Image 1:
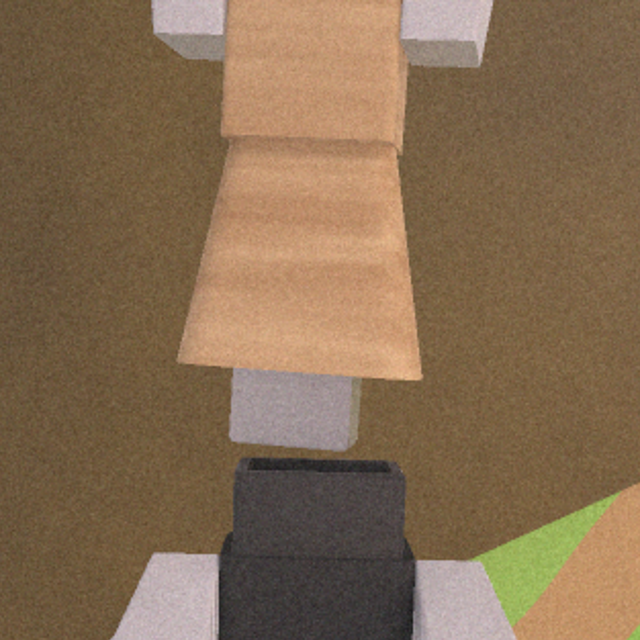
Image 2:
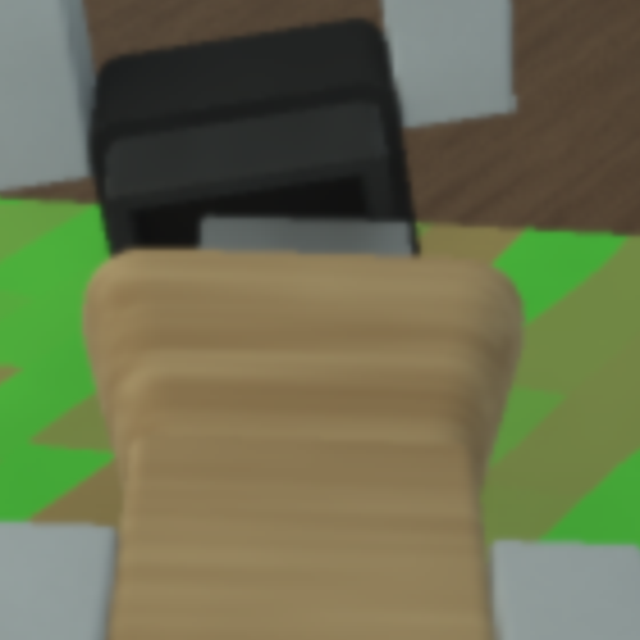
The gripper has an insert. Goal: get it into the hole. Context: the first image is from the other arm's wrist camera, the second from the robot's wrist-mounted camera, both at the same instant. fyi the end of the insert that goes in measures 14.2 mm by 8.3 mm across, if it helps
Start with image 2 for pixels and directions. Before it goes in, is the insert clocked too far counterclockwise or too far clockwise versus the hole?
clockwise

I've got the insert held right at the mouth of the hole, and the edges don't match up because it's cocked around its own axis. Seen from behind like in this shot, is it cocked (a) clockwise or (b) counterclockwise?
a

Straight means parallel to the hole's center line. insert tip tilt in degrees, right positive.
2

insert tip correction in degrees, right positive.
-2

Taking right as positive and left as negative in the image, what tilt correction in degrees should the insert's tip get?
-2°

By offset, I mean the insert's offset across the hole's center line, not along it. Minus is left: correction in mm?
-3.1 mm

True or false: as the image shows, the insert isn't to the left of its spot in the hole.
True

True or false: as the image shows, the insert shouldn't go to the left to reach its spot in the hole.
False
